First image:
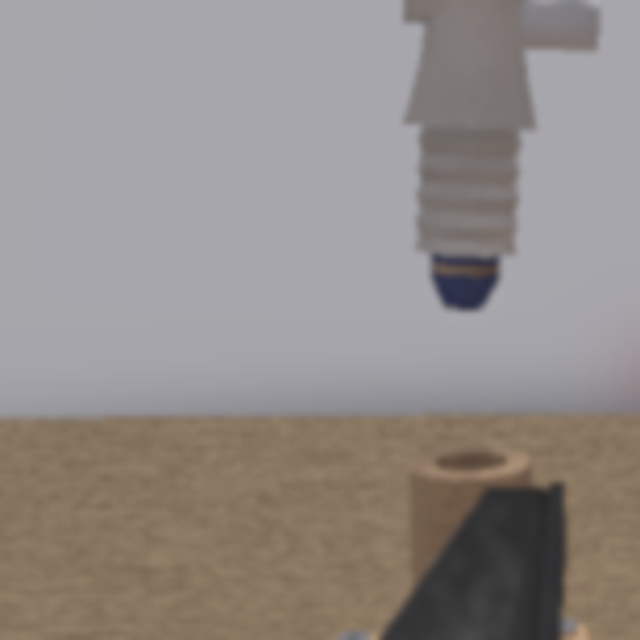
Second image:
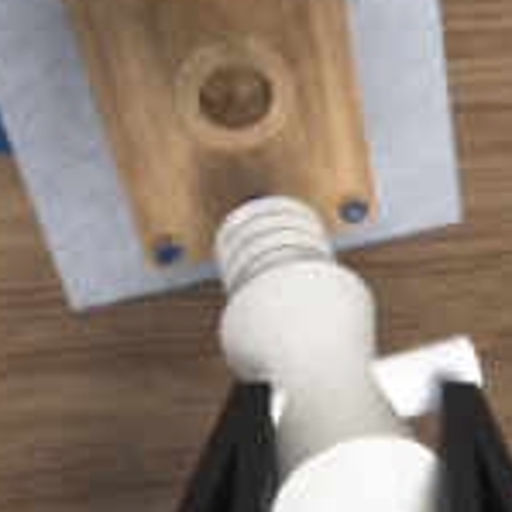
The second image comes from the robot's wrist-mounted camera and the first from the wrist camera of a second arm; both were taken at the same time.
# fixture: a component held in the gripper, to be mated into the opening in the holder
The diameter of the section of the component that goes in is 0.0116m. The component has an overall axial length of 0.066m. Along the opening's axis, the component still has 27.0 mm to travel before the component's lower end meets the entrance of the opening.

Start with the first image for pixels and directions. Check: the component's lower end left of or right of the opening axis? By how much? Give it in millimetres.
Left, 1 mm

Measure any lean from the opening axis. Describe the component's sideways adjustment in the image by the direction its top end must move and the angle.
Left, 3°

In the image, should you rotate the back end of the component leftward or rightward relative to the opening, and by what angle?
Leftward, 3°

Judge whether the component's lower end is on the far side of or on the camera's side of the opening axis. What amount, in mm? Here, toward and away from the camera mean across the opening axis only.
Camera's side, 4 mm

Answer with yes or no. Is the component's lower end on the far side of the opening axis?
No
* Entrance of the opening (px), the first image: (470, 461)
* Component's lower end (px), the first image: (463, 308)
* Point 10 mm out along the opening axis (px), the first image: (469, 404)
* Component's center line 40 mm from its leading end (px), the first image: (473, 62)
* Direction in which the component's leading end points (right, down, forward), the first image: [-0.05, 0.99, 0.10]
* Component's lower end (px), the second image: (258, 211)
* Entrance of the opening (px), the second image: (236, 97)
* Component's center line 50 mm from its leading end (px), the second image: (332, 421)
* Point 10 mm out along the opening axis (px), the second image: (244, 128)
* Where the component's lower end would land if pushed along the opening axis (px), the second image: (236, 121)
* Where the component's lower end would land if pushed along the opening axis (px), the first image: (466, 468)
